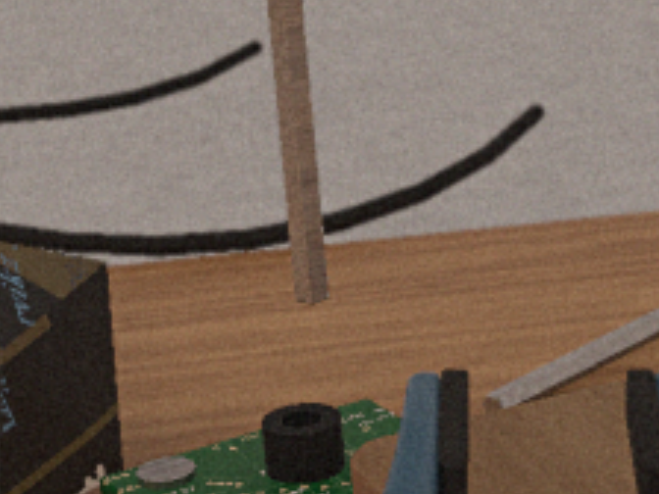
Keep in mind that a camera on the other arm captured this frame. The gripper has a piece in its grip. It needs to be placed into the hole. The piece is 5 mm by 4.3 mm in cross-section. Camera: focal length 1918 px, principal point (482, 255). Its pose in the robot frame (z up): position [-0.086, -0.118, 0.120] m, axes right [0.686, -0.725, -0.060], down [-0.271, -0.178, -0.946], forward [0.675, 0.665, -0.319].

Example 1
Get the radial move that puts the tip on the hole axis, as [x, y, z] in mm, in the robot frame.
[-3.3, 0.7, 0.0]
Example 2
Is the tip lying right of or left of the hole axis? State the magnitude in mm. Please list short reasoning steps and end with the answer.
Tip at (312, 299), hole at (301, 418)
Gap along the axis ≈ 16.0 mm
Pushed straight in, it lands at (323, 411)
Its miss has a component of 22.4 px right
Scale that way ≈ 7.57 px/mm
Offset = 22.4 / 7.57 = 3.0 mm
Answer: Right, 3.0 mm
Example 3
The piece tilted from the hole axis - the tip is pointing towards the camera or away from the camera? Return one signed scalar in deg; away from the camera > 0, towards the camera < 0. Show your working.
If it were straight, the piece would be seen about 71° from end-on
It's seen about 73° from end-on
Its rear end leans 73 - 71 = 2° away from the camera, so its tip points towards the camera
Answer: -2
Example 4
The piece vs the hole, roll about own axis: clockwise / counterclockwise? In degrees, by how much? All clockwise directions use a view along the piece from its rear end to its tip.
Can't tell exactly from this view: somewhere between 27° clockwise and 9° counterclockwise. I'd look again from closer, or from another side.
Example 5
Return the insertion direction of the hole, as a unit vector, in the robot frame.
[0.00, 0.00, -1.00]
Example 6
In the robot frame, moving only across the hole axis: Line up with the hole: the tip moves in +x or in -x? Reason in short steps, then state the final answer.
Move right ≈ -3.0 mm, along [0.77, -0.64, 0.00]
Move away from the camera ≈ -1.5 mm, along [0.64, 0.77, 0.00]
x: -3.0 × 0.77 + -1.5 × 0.64 = -3.3 mm
Answer: -x
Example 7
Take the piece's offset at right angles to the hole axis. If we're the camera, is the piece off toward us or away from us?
away from us
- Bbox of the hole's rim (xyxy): [281, 410, 320, 427]
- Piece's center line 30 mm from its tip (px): (291, 72)
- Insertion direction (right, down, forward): [0.06, 0.95, 0.32]
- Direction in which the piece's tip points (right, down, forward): [0.06, 0.96, 0.28]
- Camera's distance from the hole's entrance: 25.6 cm
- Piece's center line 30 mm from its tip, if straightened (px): (291, 74)
